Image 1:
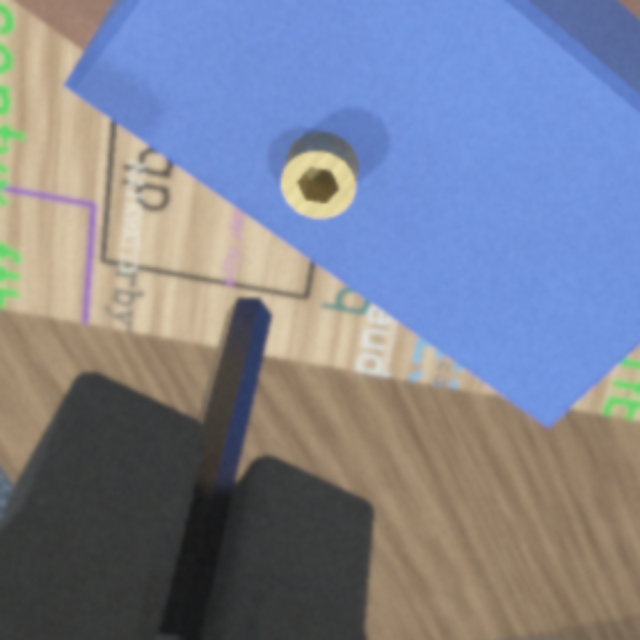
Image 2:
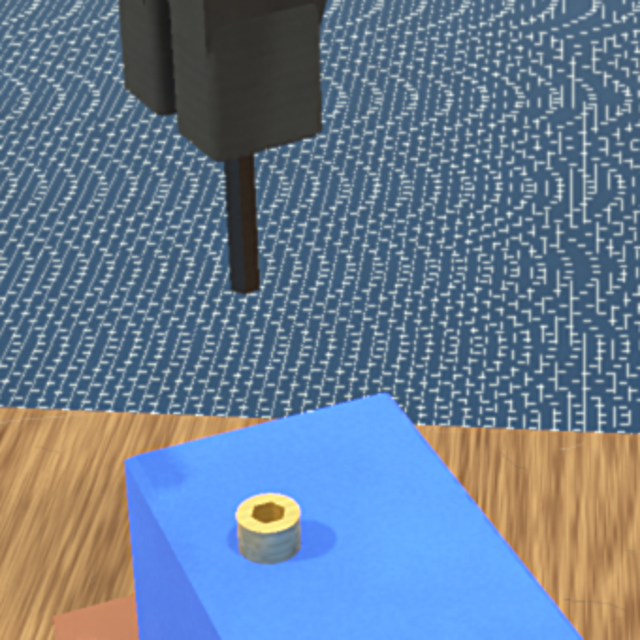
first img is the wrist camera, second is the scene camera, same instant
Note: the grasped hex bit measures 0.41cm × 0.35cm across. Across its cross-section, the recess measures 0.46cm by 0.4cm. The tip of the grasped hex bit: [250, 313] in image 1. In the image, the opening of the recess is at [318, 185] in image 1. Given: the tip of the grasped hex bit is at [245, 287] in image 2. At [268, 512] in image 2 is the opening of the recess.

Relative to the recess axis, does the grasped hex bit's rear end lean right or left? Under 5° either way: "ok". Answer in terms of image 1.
ok
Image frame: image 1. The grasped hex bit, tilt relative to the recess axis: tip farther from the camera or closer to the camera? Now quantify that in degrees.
0°
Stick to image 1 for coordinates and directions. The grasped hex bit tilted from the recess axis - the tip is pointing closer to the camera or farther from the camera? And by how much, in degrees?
0°
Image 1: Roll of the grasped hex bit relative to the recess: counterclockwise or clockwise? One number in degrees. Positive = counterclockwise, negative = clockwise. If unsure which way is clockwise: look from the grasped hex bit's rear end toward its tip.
8
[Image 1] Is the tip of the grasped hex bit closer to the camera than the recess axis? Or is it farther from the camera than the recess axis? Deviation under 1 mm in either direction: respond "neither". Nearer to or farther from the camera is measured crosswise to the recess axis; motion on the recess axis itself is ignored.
closer
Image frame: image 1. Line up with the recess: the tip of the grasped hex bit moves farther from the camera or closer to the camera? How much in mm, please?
1.7 mm farther
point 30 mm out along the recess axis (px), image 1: [289, 338]
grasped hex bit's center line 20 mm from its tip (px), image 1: [215, 451]
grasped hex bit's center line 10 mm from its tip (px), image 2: [242, 213]
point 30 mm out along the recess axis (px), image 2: [258, 303]
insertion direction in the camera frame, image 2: [0.02, 0.91, 0.42]
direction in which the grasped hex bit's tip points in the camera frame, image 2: [0.02, 0.91, 0.42]
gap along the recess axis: 29.9 mm
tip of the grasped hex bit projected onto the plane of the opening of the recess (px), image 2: [255, 494]
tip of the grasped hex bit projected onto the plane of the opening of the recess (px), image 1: [286, 163]
